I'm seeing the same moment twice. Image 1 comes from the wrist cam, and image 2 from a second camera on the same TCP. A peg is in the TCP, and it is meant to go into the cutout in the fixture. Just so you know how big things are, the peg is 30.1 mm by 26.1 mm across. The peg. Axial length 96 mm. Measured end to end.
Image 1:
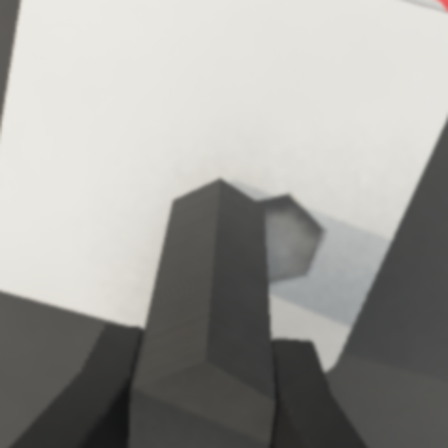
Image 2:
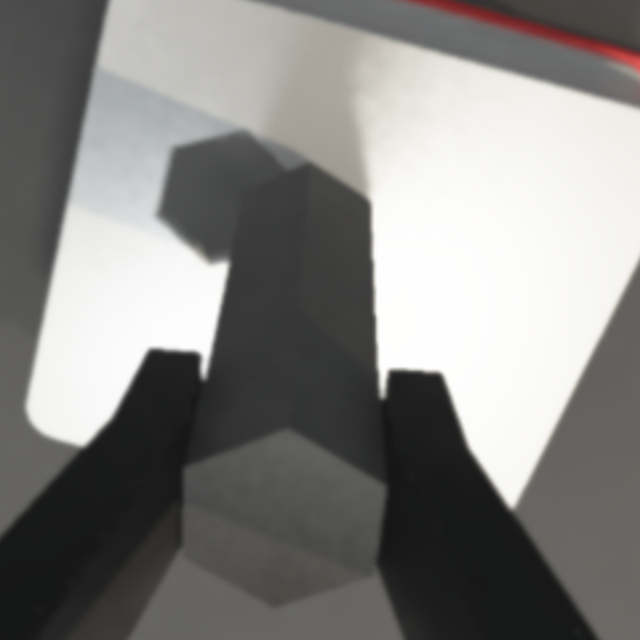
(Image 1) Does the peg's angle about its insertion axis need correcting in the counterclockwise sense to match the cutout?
No.

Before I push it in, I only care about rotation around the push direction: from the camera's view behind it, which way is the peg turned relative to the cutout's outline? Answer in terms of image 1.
Counterclockwise

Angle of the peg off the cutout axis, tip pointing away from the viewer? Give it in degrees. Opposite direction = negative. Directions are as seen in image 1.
0.0

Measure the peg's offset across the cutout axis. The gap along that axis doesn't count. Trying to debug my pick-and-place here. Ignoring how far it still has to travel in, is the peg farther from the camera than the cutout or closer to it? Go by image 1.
Closer
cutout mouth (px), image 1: [271, 242]
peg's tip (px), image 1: [216, 227]
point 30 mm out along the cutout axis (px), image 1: [275, 289]
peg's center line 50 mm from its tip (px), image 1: [209, 310]
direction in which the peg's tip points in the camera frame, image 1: [0.12, -0.49, 0.86]
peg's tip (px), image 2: [304, 230]
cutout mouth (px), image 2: [226, 199]
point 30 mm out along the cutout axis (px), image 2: [211, 261]
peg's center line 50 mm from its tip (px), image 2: [294, 350]
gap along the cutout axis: 2.4 mm
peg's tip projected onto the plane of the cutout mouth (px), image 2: [305, 225]
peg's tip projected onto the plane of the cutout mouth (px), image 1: [216, 224]

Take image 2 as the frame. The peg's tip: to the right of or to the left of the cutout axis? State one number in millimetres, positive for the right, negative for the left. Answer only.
16.8

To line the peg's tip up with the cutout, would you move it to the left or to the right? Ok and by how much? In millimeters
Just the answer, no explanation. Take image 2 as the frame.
left, 16.8 mm
